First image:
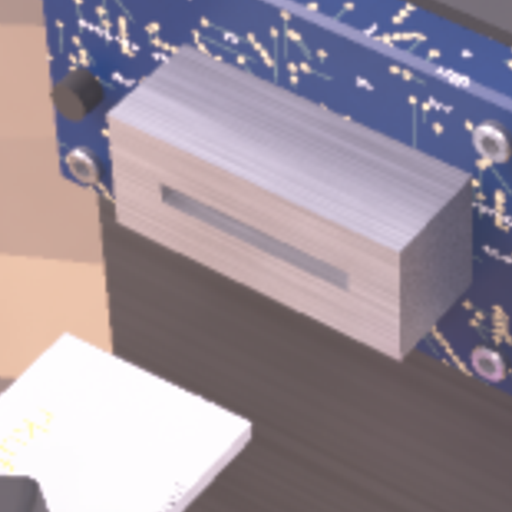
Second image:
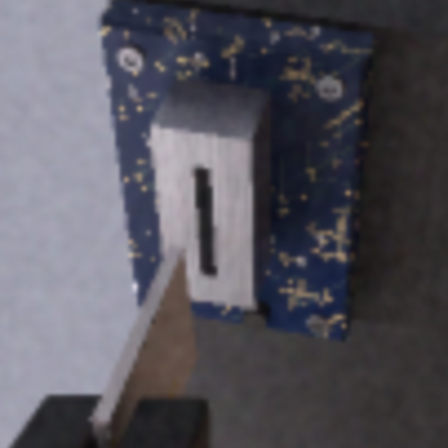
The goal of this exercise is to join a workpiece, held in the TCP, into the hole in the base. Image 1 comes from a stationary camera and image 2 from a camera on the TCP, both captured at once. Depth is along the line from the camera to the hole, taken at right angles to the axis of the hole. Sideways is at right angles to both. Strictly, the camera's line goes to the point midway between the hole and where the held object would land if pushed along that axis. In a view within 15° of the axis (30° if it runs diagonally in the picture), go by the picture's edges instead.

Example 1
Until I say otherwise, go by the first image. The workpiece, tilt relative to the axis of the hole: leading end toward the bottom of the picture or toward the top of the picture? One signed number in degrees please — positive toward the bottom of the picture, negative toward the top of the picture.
0

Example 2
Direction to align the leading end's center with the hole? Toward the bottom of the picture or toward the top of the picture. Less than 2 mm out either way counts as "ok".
Up

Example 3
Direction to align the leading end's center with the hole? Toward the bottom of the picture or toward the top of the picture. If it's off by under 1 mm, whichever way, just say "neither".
Up

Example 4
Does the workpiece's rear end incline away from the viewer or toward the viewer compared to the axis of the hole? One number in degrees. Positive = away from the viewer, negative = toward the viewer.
0
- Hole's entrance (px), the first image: (253, 236)
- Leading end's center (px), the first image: (158, 383)
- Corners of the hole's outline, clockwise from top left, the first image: (160, 182), (347, 272), (348, 292), (161, 202)
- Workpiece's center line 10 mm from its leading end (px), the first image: (98, 444)
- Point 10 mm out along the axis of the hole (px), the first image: (197, 292)
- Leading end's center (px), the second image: (184, 302)
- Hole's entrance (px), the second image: (205, 224)
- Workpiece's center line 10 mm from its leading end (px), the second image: (164, 351)
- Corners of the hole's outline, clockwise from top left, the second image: (193, 165), (210, 168), (216, 277), (200, 275)
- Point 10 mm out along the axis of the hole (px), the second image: (188, 265)
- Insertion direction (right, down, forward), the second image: [0.18, -0.68, 0.71]
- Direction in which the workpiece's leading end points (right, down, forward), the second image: [0.18, -0.68, 0.71]
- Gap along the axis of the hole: 21 mm
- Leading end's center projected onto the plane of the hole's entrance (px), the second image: (220, 214)
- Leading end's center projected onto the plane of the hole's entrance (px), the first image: (276, 265)
